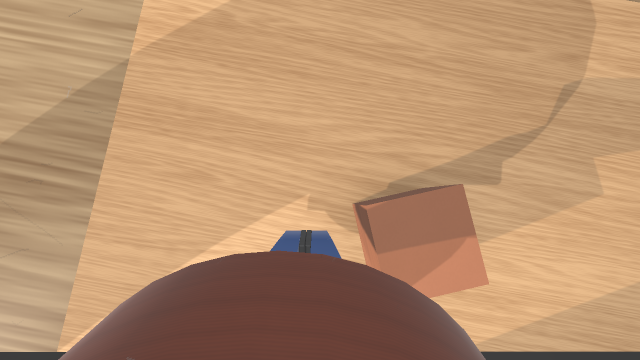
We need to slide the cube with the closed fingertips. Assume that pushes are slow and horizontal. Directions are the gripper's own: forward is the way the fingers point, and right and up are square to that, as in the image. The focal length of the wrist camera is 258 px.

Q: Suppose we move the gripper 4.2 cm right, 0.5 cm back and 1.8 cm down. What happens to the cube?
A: It slides, and turns counterclockwise by about 35° (seen from above).

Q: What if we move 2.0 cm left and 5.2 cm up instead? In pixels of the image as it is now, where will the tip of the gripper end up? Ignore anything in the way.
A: [258, 119]

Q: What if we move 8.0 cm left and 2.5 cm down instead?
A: [138, 283]
